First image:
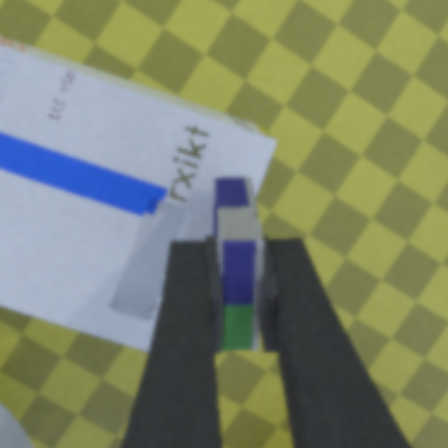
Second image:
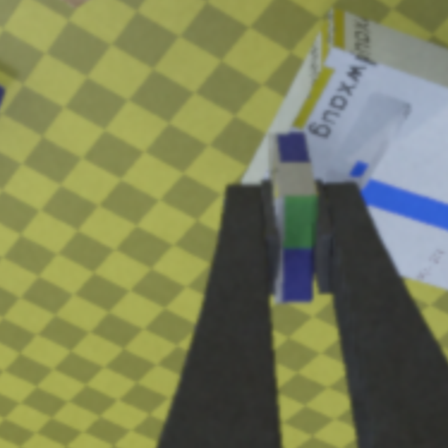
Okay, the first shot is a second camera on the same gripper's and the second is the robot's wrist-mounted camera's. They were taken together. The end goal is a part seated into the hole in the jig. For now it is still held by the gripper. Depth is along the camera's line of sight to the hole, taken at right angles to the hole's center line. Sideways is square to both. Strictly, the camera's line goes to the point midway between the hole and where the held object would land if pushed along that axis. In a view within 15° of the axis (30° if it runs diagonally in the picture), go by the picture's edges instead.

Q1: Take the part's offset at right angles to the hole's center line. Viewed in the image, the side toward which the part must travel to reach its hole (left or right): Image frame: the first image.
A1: Left
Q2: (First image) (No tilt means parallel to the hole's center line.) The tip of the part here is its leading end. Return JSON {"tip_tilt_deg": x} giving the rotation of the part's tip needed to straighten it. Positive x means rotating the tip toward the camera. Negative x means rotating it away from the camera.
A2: {"tip_tilt_deg": -9.6}
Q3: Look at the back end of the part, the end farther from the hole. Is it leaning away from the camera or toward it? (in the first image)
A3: Away
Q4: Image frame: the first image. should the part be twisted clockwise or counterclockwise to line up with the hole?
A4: clockwise
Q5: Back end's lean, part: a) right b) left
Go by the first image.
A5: b
